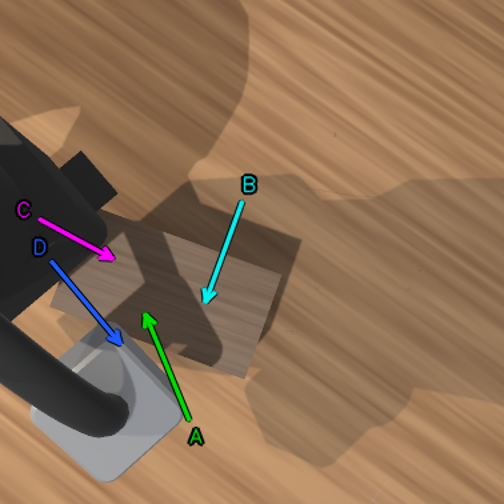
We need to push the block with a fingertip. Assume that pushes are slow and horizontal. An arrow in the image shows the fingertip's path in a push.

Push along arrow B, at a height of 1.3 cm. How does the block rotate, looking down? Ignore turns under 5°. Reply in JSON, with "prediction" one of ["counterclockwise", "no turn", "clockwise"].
{"prediction": "clockwise"}
